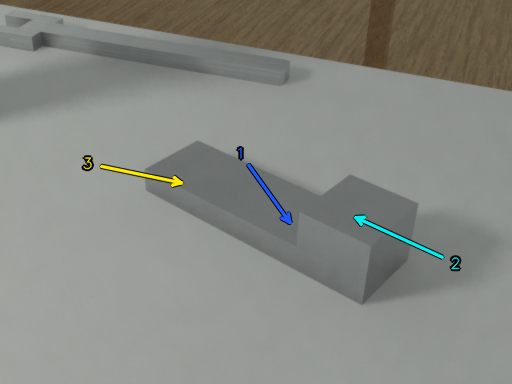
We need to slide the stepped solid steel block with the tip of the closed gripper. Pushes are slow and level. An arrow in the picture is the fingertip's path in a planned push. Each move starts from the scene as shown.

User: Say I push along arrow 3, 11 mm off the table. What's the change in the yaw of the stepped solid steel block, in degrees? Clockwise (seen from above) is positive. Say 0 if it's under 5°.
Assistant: 0

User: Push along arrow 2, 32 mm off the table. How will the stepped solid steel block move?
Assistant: It slides along with almost no turn.
